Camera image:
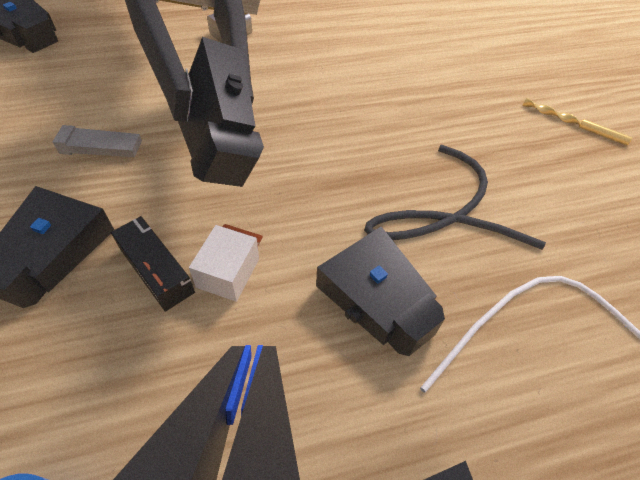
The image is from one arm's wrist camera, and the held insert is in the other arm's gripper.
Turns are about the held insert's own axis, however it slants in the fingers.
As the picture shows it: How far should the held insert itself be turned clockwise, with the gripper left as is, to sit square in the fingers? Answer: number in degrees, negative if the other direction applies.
-11

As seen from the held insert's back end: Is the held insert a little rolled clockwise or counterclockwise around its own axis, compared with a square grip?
counterclockwise
